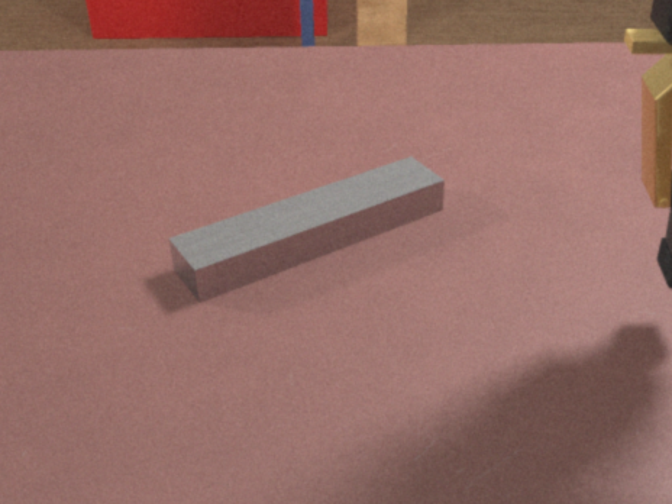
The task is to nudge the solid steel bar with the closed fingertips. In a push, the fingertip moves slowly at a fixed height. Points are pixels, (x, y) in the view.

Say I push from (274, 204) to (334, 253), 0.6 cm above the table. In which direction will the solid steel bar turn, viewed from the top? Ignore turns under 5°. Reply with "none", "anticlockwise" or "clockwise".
anticlockwise
